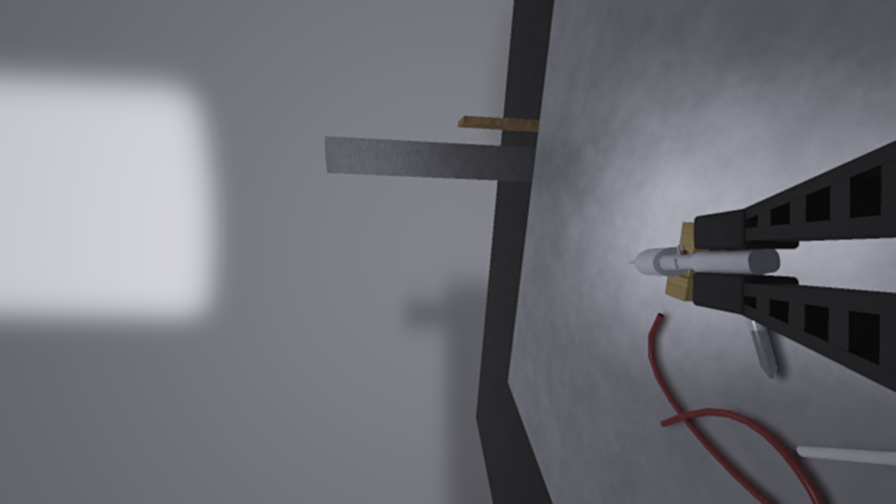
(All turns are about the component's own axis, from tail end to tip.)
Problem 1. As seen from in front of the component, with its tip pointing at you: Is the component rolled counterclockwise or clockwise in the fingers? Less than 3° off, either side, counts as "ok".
clockwise

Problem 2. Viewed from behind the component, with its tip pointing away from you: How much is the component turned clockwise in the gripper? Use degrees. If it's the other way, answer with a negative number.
-9.7
